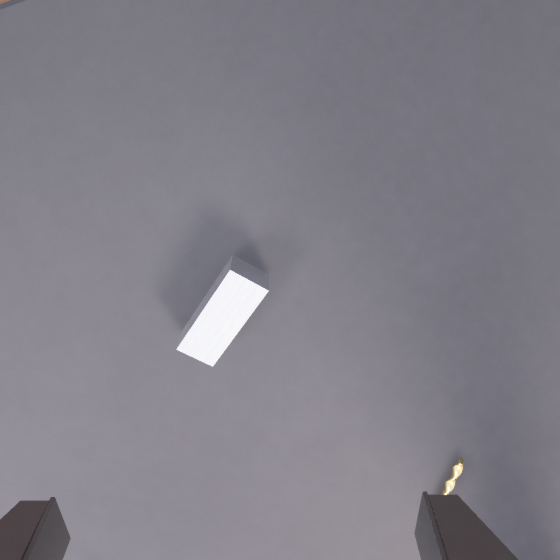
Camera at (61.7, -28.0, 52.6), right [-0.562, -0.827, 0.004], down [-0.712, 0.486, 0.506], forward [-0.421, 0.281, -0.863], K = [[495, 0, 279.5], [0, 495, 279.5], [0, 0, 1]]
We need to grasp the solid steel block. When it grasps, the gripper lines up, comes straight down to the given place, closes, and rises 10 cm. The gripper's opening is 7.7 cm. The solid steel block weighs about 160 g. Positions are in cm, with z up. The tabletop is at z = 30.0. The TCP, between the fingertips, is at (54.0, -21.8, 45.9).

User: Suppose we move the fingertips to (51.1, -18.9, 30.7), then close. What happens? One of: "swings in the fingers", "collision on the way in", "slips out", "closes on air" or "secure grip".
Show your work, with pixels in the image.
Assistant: Open fingertips: (175, 298) and (323, 296)
Their height above the table: 0.7 cm
Way in: clear.
The fingers overlap it by 0.9 cm from their tips.
Width at the pads: 3.5 cm
Once gripped, the pads press on it head-on.
Weight: about 160 g
Center of mass: (222, 312), 1.0 cm horizontally from the middle of where it's gripped
The pads can hold that.
Answer: secure grip

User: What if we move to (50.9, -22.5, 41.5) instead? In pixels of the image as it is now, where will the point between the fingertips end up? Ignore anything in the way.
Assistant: (326, 430)

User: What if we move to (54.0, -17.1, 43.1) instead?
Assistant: (118, 484)

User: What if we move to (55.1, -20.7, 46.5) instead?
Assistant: (165, 531)

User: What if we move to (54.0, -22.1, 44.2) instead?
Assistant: (258, 446)

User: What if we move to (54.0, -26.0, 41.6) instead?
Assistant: (379, 312)
